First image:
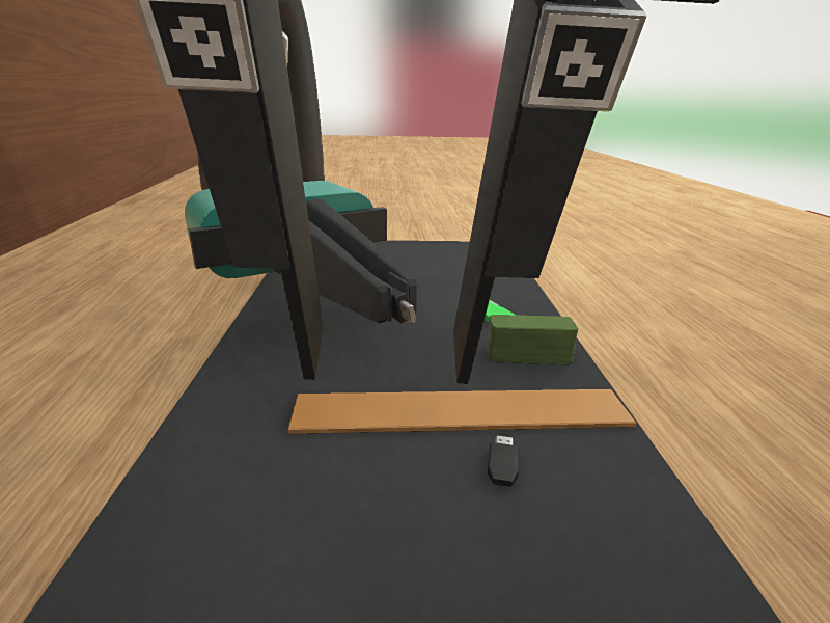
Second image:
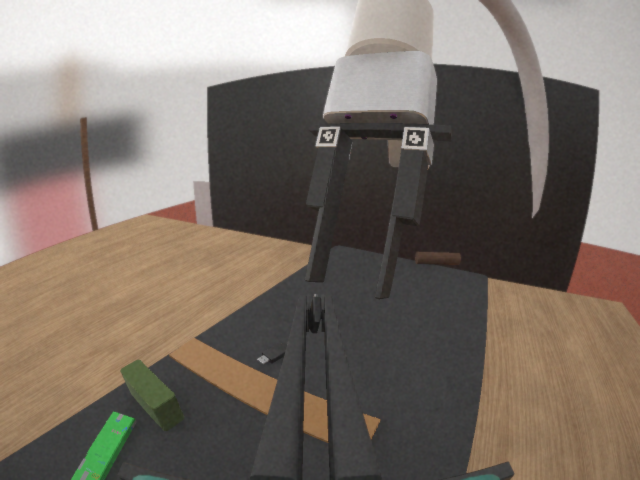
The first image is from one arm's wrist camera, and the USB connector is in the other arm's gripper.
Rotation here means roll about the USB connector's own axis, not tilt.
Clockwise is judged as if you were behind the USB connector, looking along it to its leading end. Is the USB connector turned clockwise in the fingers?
Yes
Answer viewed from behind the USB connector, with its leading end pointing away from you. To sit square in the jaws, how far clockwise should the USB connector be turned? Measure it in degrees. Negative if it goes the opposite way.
-12
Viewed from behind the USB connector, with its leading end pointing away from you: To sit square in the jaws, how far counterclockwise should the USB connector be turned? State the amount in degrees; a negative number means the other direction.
12
